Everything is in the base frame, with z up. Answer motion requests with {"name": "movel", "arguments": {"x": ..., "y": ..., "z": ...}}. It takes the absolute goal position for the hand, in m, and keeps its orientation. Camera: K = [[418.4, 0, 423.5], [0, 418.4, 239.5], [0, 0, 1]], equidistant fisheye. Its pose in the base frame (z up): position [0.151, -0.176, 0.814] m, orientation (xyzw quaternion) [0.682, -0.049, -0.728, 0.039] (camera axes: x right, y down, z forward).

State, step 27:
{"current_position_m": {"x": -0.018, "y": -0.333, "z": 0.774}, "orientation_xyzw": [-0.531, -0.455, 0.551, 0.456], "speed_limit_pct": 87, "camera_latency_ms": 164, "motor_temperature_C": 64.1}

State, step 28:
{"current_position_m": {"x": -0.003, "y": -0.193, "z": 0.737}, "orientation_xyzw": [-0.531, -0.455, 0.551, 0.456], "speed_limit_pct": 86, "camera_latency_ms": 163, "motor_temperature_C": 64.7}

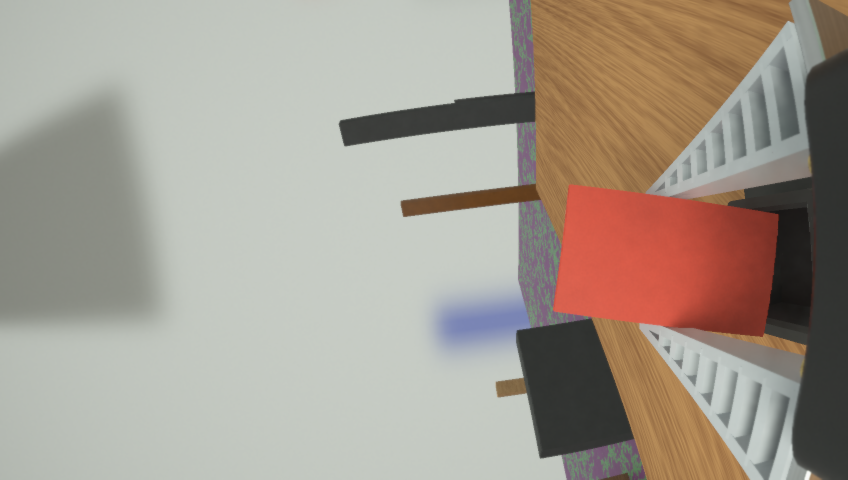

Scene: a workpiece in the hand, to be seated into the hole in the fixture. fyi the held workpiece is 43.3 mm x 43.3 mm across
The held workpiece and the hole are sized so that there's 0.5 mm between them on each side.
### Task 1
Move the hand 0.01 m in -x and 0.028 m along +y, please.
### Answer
{"name": "movel", "arguments": {"x": -0.013, "y": -0.165, "z": 0.737}}

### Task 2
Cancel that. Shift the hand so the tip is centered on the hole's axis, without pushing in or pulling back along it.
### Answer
{"name": "movel", "arguments": {"x": 0.000, "y": -0.192, "z": 0.737}}

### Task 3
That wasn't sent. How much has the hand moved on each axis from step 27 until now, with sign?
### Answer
{"x": 0.015, "y": 0.140, "z": -0.037}
